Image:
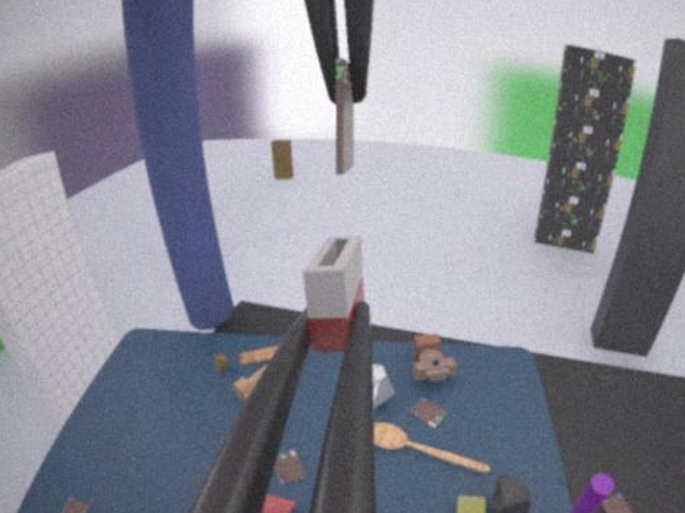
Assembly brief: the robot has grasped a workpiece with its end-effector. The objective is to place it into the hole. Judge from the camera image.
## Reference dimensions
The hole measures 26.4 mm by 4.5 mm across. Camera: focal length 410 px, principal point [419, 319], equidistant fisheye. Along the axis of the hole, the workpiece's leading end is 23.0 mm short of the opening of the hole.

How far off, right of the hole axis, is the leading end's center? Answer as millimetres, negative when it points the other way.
5

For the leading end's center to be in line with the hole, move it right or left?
Left

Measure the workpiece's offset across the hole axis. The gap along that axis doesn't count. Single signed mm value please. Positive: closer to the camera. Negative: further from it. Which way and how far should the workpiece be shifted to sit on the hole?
6

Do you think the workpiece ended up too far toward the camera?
No

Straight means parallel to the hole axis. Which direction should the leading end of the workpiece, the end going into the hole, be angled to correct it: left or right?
right

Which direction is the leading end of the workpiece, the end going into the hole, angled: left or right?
left

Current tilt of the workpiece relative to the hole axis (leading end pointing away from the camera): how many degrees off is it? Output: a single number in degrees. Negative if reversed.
-1

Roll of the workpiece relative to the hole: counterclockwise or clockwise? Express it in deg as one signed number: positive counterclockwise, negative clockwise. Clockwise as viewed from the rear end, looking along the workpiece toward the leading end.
2

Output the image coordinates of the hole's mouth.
[334, 250]

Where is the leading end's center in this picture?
[345, 170]

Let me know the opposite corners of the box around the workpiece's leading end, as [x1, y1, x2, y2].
[335, 167, 353, 174]

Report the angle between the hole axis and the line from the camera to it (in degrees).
73

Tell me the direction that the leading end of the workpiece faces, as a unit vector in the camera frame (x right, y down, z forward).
[-0.03, 0.90, 0.44]

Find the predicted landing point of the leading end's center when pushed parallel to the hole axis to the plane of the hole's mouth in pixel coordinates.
[349, 244]
